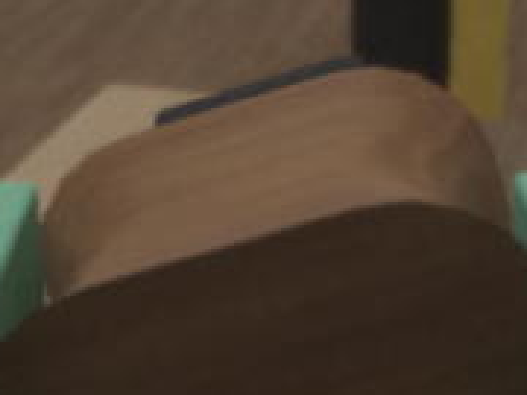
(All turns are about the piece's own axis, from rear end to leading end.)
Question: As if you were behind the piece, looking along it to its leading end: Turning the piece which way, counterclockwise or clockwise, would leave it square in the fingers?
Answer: Clockwise
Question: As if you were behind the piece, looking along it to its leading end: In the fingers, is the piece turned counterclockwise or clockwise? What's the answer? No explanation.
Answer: Counterclockwise
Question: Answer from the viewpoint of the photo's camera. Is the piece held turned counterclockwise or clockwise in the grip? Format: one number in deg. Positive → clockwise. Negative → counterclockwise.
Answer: -16
